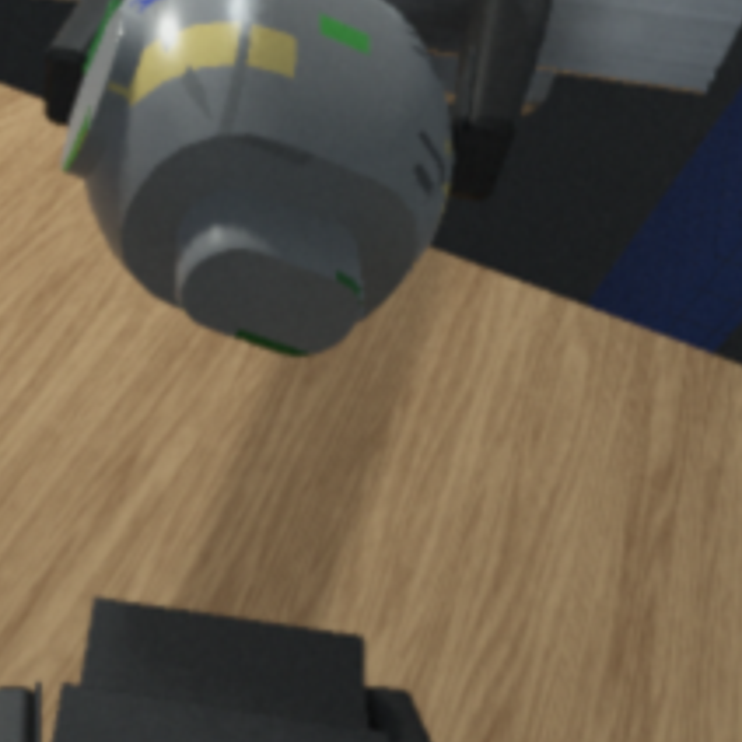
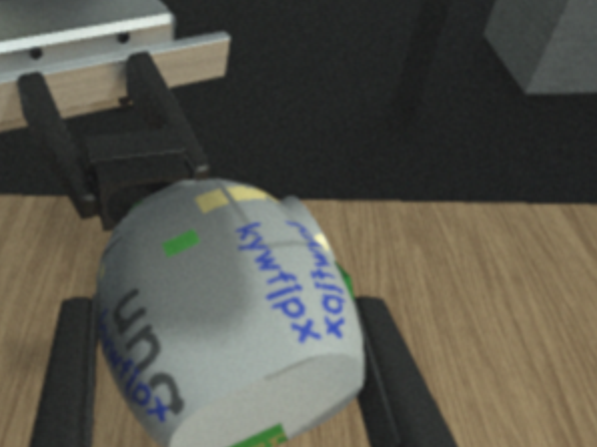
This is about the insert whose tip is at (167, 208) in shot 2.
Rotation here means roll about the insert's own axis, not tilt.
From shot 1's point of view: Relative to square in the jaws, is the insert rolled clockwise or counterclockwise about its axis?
Clockwise

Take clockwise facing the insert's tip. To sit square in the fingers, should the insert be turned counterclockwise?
Yes

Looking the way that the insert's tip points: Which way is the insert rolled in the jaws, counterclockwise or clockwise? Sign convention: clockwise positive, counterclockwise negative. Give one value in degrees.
-21.8
